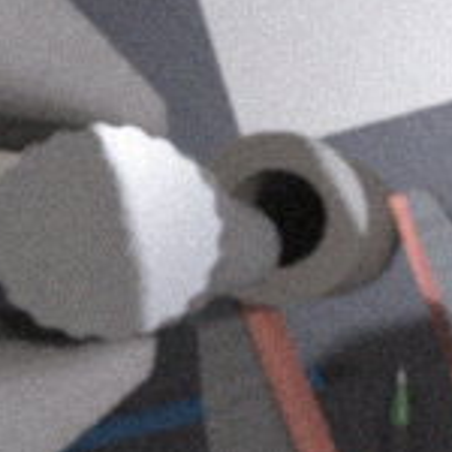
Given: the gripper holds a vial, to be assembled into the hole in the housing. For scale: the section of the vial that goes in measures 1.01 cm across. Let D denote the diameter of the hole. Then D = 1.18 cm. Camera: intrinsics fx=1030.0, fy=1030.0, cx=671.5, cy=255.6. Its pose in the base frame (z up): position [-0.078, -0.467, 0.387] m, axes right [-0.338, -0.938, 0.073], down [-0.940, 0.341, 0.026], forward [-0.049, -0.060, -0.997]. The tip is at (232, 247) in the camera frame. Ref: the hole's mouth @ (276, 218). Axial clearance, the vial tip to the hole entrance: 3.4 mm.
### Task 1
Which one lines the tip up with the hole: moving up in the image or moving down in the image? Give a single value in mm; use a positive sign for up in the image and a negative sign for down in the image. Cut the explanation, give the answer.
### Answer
+3.8
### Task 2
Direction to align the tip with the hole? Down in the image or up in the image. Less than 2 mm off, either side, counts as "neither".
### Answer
Up
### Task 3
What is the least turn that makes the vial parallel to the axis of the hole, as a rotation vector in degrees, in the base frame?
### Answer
[-9, 3, 0]
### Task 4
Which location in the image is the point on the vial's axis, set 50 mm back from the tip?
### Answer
(137, 236)
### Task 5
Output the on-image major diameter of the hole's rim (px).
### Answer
104 px
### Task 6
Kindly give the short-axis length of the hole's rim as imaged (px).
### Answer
99 px
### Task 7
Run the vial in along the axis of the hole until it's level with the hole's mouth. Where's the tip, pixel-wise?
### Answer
(241, 248)
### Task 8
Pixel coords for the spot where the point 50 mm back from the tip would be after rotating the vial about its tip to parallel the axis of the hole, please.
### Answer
(1, 240)
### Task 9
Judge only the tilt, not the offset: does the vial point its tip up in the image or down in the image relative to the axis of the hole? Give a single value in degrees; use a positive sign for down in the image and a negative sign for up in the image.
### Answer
+1
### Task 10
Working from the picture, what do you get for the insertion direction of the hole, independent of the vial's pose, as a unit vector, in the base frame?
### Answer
[-0.01, 0.05, -1.00]
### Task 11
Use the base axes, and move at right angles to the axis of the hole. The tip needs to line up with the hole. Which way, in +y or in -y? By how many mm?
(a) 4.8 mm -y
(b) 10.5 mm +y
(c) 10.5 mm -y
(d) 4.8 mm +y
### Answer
a
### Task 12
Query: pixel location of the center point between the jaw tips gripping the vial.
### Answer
(143, 237)
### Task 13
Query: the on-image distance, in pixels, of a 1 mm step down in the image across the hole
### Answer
8.5
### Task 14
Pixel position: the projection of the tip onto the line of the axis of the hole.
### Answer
(268, 217)
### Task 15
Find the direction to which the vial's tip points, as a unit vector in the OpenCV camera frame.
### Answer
[-0.28, 0.01, 0.96]
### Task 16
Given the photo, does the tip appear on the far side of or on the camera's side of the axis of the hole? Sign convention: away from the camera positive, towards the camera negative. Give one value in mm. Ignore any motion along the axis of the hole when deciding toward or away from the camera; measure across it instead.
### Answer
+3.6
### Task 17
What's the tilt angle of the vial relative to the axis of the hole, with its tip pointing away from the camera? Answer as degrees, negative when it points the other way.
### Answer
+9
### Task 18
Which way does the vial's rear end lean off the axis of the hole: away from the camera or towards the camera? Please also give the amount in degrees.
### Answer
Towards, 9°
